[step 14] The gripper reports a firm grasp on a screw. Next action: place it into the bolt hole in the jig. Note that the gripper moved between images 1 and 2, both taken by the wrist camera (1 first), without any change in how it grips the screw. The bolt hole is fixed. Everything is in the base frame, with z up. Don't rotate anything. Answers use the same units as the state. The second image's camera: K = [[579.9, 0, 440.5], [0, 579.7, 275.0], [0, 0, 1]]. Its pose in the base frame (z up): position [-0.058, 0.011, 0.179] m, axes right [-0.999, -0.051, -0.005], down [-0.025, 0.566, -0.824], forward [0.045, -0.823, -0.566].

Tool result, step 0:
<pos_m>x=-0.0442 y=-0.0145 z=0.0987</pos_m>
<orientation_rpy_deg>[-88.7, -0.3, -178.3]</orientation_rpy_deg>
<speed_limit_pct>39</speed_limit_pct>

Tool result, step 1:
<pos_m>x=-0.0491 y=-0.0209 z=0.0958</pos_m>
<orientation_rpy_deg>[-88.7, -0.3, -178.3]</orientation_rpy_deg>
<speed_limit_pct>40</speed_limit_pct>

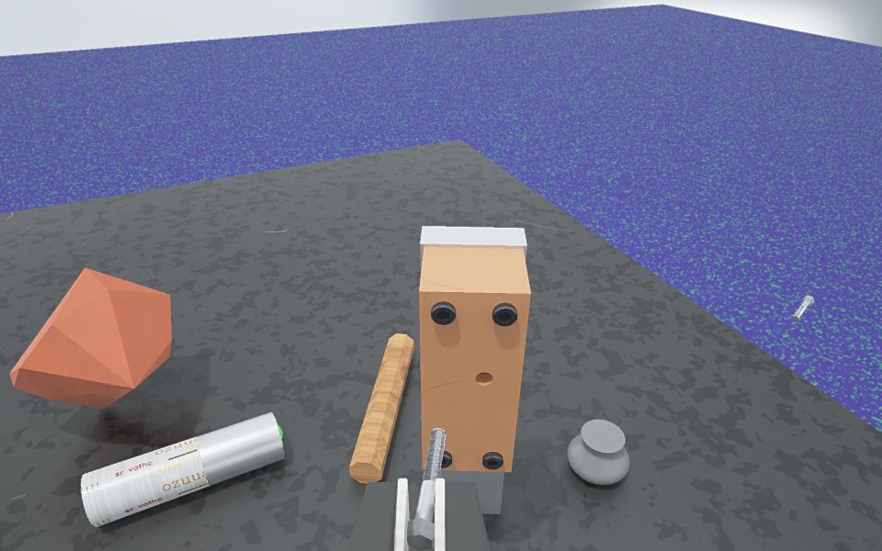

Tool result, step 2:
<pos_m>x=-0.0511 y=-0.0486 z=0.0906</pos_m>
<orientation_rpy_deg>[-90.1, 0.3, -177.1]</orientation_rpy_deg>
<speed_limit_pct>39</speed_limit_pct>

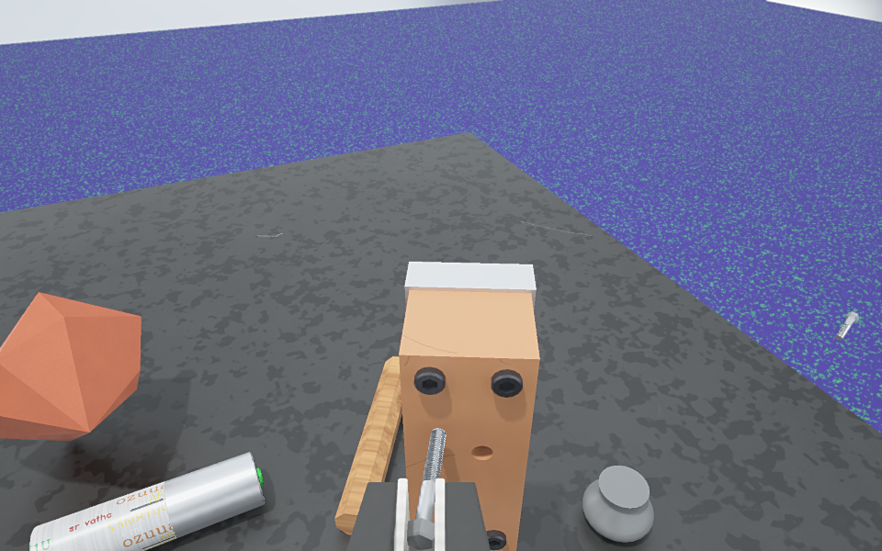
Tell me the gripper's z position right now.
0.0906
